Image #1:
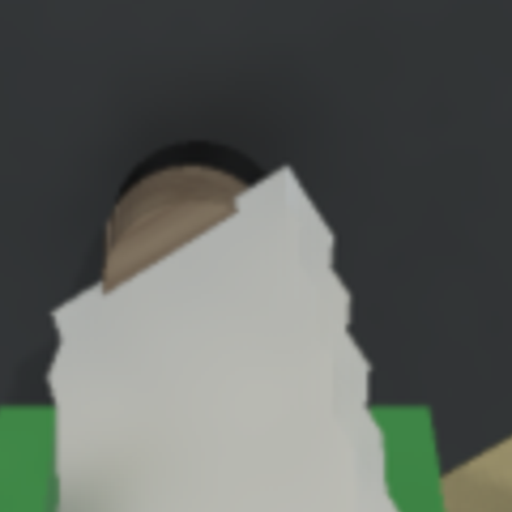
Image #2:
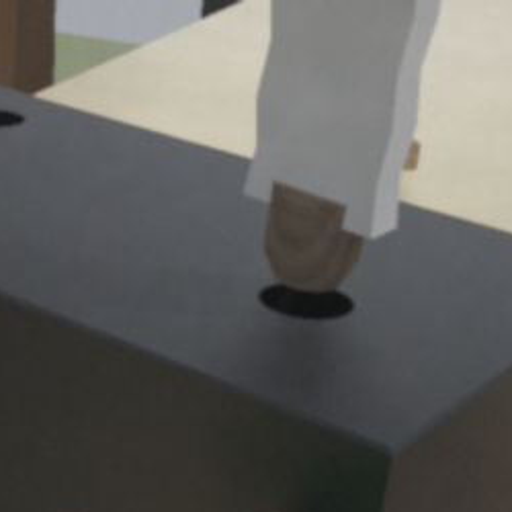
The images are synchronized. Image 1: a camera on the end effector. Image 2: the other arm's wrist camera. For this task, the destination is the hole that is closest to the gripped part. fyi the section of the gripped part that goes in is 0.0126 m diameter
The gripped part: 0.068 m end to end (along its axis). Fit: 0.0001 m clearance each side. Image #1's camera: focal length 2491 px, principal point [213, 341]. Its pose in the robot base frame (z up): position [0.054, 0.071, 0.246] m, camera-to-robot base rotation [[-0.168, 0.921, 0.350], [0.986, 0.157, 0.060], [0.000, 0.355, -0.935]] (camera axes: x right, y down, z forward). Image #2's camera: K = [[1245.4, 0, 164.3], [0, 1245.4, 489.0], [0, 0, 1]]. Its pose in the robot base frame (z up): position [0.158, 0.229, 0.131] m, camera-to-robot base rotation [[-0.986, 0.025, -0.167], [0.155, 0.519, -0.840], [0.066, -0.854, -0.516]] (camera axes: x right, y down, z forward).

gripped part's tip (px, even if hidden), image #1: [188, 235]
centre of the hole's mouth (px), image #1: [198, 223]
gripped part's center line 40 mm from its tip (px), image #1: [208, 438]
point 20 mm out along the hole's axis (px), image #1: [196, 315]
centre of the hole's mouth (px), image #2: [306, 300]
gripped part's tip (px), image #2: [307, 277]
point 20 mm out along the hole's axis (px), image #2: [326, 150]
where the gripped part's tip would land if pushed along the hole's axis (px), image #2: [304, 298]
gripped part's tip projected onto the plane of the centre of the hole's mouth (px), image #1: [189, 223]
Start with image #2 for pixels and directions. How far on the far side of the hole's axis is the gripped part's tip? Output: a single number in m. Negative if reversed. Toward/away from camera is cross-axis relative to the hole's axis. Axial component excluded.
0.001
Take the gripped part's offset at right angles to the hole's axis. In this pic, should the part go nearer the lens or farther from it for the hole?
Nearer
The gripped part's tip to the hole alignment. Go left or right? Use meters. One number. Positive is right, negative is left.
0.000
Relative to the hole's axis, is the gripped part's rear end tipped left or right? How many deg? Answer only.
right, 2°
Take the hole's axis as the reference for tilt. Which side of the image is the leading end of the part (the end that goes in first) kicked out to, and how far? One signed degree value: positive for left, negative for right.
2°
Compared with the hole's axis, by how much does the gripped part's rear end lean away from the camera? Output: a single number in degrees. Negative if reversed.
-1
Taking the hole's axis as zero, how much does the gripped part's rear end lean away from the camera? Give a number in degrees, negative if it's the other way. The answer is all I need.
-1
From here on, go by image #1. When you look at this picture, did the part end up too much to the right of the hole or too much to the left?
left
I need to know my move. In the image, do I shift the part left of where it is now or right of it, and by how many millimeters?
Right of it, 1 mm
